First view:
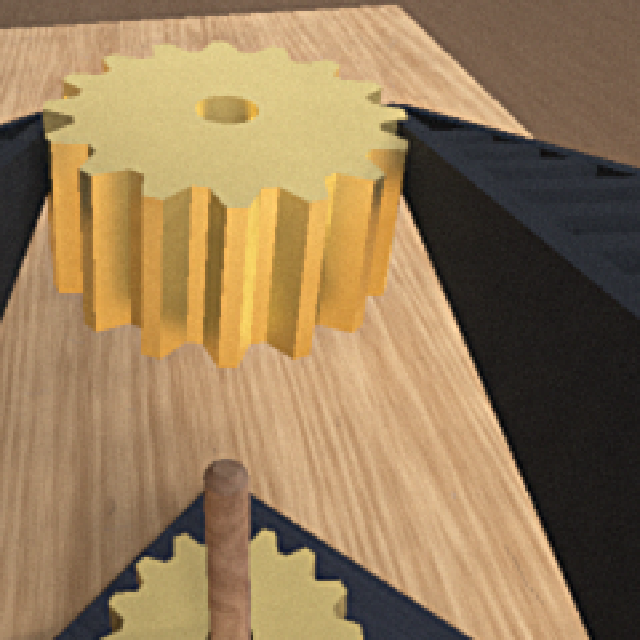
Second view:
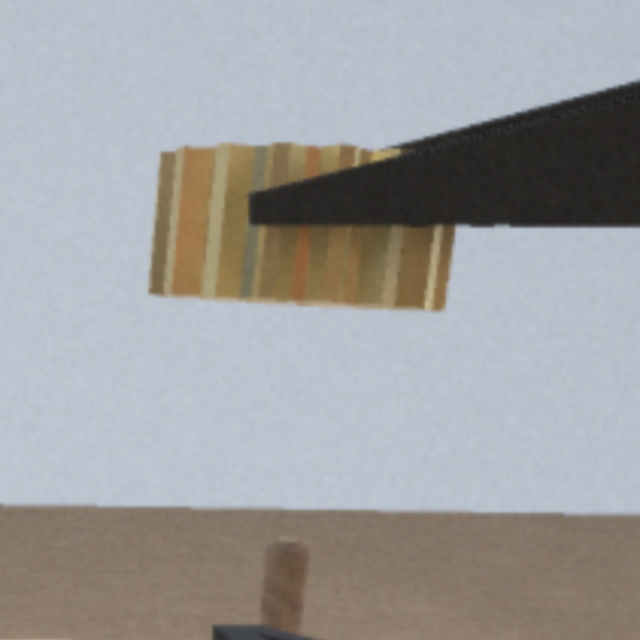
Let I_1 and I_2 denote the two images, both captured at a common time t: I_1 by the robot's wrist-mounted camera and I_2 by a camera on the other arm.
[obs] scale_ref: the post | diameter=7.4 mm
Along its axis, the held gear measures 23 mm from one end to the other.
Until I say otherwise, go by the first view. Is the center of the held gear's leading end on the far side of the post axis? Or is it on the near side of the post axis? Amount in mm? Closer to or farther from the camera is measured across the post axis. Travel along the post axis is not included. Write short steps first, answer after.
The first view: bottom at (219, 249), post at (225, 469)
The second view: bottom at (292, 303), post at (288, 539)
Let g be the gap along the axis, d the offset away from the first view's camera, and s the offset to the right in the first view
s ≈ -0.1 mm
In the first view it looks 29.3 mm out along the axis: 0.67 g + 0.74 d = 29.3
In the second view it looks 38.8 mm out along the axis: 0.98 g - 0.04 d + 0.2 s = 38.8
Solving: g = 39.8 mm, d = 3.6 mm
So: Far side, 3.6 mm
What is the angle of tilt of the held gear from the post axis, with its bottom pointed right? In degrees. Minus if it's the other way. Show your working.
Bottom at (219, 249)
20 mm back along its center line: (226, 126)
If it were straight, that would be at (216, 124)
The difference has a component of 9.9 px right
At about 7.48 px/mm, that's 9.9 / 7.48 = 1.3 mm
Its top leans asin(1.3 / 20) = 4° that way, so its bottom points left
So: -4
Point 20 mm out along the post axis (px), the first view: (223, 372)
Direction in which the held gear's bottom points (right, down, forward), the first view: [-0.05, 0.89, 0.45]
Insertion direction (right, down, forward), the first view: [0.02, 0.90, 0.43]
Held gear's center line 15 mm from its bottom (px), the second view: (302, 208)
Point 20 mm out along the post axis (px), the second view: (300, 423)
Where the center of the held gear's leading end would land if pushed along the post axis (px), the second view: (269, 539)
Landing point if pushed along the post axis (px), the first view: (224, 452)
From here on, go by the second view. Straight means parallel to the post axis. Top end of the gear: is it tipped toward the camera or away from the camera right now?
away
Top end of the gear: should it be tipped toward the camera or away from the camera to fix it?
toward
